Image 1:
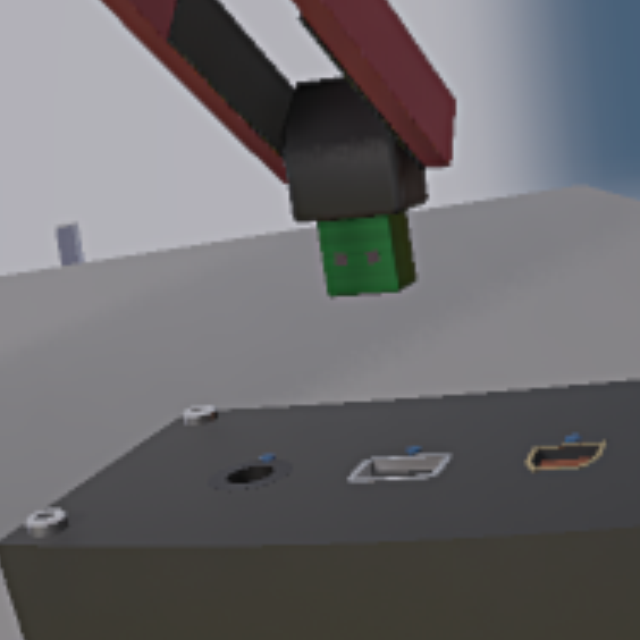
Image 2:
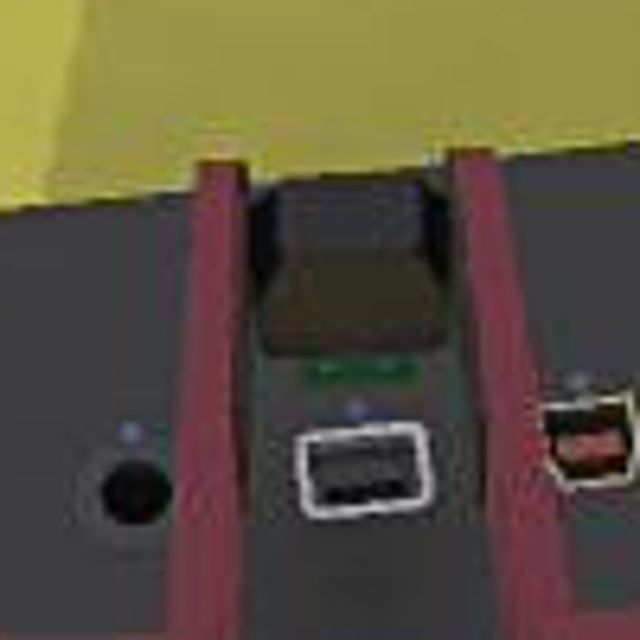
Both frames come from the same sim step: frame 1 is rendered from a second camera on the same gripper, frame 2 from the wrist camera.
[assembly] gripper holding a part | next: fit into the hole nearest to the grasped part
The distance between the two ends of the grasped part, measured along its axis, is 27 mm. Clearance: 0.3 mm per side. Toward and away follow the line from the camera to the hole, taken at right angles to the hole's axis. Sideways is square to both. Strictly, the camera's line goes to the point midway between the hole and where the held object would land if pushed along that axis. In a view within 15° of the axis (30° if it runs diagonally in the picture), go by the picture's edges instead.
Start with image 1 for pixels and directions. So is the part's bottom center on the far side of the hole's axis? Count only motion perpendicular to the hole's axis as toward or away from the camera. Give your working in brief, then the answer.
Image 1: bottom at [373, 289], hole at [399, 467]
Image 2: bottom at [355, 352], hole at [364, 470]
Let g be the gap along the axis, d the offset away from image 1's camera, and s the offset to the right in image 1
s ≈ 0.8 mm
In image 1 it looks 22.5 mm out along the axis: 0.95 g + 0.3 d = 22.5
In image 2 it looks 10.5 mm out along the axis: 0.36 g + 0.84 d + 0.4 s = 10.5
Solving: g = 23.0 mm, d = 2.3 mm
Final answer: yes

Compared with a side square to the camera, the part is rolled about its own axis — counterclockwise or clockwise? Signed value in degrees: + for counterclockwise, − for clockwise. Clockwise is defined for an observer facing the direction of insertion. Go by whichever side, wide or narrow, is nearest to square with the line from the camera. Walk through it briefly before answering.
Across its bottom, its midline runs from [337, 292] to [409, 287]
Square to the camera, that would run from [334, 295] to [411, 283]
So it's rolled about 25° clockwise
Final answer: -25
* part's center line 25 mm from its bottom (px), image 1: [345, 91]
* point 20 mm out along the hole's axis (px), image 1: [371, 316]
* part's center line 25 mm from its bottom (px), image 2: [348, 222]
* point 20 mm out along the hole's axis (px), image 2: [360, 390]
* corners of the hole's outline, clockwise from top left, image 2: [304, 442], [415, 430], [424, 497], [312, 510]
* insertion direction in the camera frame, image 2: [0.03, 0.61, 0.79]
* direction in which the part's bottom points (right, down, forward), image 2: [0.03, 0.61, 0.79]
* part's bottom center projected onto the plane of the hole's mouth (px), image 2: [360, 446]
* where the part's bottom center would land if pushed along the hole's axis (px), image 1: [404, 461]
